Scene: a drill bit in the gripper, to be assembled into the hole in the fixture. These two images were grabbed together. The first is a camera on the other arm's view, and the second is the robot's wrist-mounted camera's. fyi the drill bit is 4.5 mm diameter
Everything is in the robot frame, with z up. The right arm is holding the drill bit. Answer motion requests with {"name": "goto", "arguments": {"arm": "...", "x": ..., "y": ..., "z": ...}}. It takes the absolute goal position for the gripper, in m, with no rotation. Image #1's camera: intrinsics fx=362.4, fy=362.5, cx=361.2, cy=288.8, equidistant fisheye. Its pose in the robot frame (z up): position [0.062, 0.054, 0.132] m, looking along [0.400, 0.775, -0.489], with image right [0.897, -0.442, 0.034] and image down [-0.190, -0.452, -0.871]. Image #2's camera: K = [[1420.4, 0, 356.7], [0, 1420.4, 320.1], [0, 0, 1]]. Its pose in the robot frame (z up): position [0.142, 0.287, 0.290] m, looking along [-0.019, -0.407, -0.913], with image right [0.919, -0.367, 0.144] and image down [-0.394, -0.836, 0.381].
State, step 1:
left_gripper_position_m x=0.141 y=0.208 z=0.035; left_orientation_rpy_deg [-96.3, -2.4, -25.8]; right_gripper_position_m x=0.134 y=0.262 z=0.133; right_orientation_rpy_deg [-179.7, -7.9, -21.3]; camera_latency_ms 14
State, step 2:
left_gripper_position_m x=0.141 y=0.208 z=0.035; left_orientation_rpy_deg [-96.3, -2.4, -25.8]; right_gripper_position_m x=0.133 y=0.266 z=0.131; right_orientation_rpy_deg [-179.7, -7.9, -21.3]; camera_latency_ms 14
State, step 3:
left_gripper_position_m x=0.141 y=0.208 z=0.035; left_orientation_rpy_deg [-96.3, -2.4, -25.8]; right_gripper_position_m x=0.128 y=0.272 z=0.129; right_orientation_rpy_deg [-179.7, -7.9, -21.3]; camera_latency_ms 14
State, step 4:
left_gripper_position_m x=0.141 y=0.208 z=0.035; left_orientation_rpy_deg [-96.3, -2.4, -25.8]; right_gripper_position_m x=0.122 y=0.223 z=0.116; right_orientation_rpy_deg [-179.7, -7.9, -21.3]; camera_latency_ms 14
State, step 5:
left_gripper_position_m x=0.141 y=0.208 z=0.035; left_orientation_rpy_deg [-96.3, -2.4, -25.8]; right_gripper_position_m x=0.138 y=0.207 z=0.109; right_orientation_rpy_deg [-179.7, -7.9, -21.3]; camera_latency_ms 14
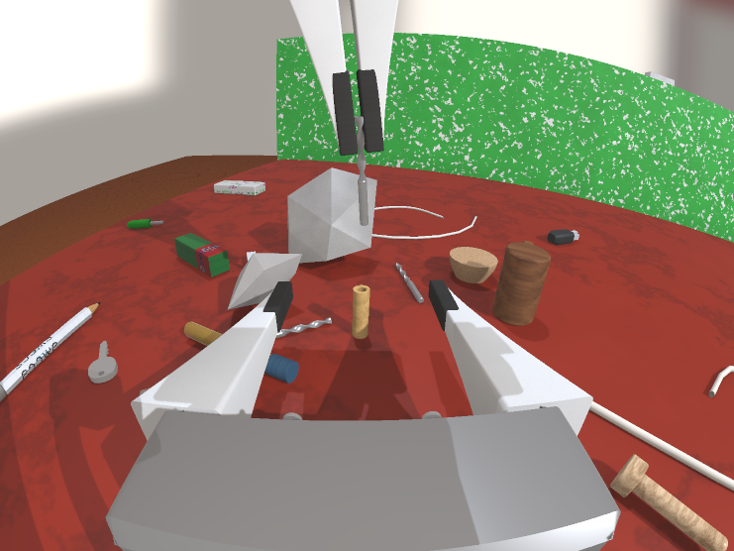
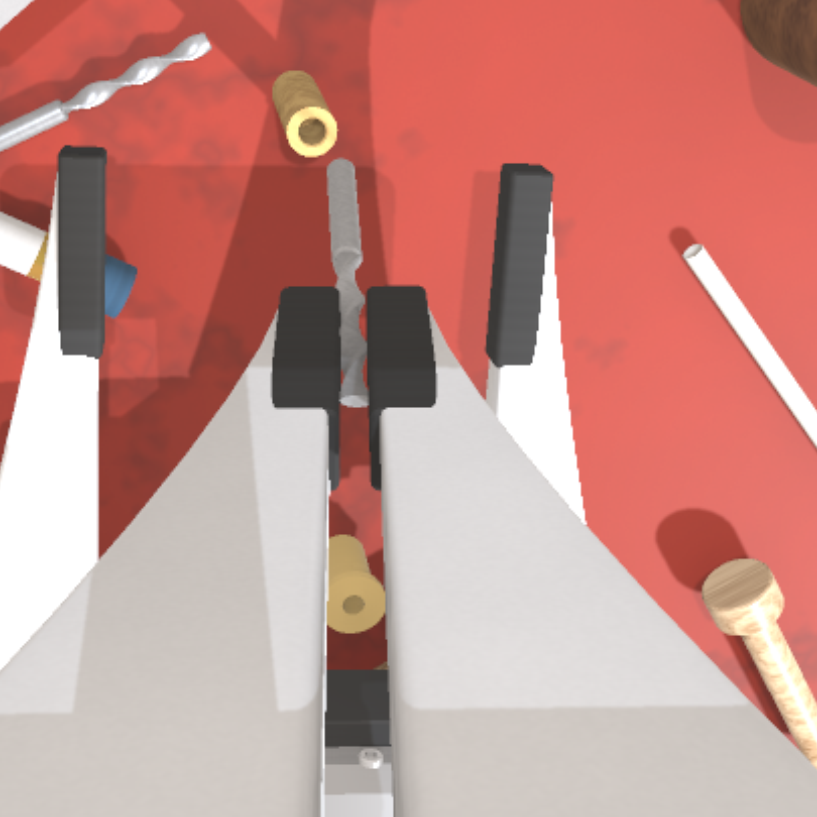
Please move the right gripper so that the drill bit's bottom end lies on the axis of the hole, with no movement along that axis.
{"name": "goto", "arguments": {"arm": "right", "x": 0.136, "y": 0.204, "z": 0.109}}
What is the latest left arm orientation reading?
[-96.3, -2.4, -25.8]
